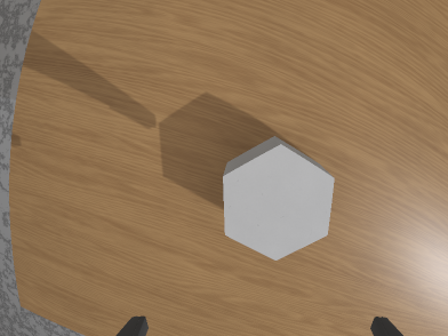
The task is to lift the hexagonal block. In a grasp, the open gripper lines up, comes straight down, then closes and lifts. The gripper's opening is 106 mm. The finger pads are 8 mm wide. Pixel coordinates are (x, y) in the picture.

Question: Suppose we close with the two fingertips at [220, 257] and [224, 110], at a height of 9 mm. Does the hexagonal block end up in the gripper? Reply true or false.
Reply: false
